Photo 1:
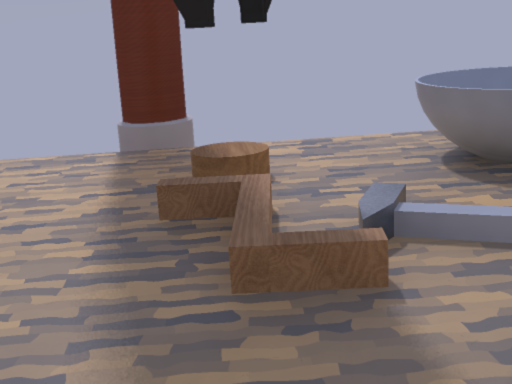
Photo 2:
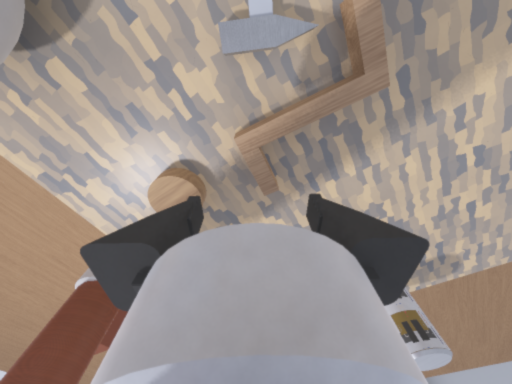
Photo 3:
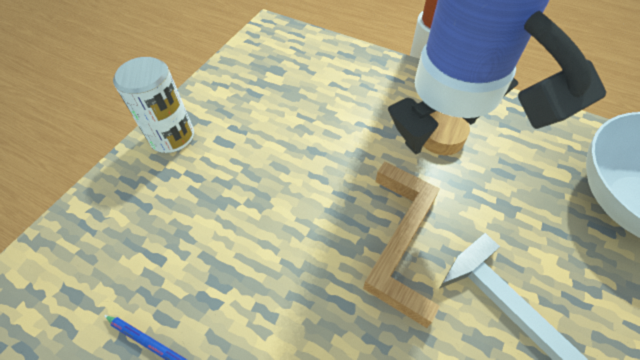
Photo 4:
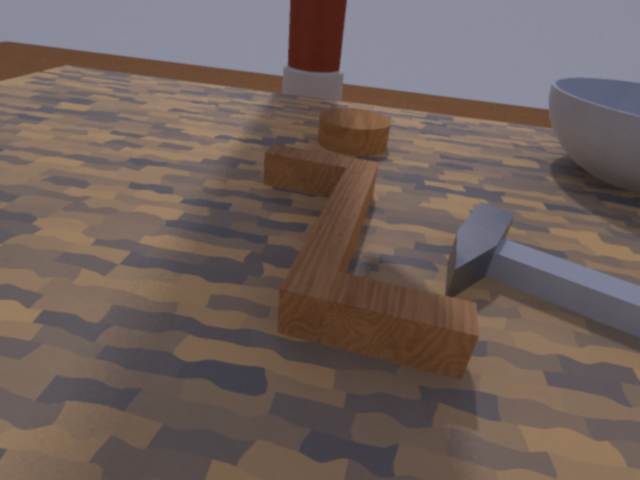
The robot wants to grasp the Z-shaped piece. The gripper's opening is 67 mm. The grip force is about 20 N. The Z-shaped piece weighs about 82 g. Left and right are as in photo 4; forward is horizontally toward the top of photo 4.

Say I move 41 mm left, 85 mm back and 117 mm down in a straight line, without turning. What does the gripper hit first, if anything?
The Z-shaped piece
